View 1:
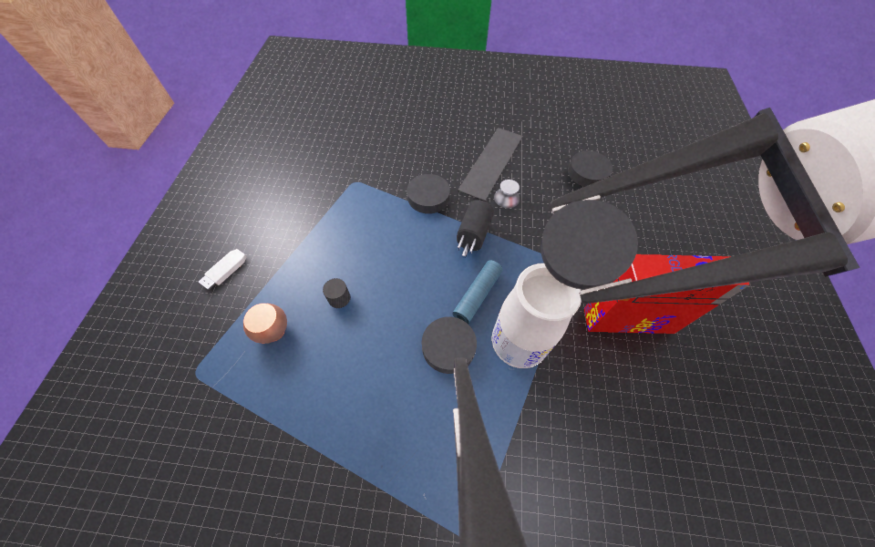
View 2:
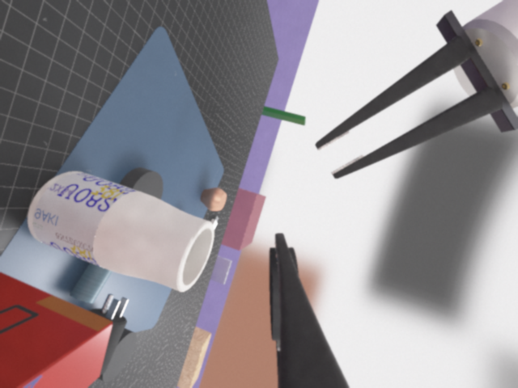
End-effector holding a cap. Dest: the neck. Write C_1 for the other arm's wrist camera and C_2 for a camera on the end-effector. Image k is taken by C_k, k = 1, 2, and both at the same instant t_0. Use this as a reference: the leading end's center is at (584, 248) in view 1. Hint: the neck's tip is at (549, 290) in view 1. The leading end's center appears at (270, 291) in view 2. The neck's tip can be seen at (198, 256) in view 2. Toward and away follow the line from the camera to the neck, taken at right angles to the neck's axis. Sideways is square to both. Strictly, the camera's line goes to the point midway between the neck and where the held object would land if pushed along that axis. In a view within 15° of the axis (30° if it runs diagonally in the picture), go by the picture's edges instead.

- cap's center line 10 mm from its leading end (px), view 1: (587, 243)
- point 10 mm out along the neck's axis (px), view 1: (553, 283)
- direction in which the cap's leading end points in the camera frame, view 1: [0.21, 0.23, 0.95]
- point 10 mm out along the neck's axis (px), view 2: (212, 261)
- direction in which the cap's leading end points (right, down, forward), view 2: [-1.00, 0.01, -0.01]
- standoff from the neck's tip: 49.9 mm
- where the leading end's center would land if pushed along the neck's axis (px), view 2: (192, 262)
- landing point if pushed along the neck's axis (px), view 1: (559, 288)
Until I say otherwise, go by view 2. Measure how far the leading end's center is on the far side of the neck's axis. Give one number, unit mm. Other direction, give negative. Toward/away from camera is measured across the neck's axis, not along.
-6.2
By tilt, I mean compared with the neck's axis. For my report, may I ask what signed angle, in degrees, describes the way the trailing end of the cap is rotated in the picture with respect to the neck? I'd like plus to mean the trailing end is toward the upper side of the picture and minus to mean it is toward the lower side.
+20.5°
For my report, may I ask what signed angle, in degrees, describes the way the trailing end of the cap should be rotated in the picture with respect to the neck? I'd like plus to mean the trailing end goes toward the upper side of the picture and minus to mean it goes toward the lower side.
-20.5°
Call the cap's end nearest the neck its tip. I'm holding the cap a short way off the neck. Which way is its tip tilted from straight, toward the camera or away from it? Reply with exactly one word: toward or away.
toward
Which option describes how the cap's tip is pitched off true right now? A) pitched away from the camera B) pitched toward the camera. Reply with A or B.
B
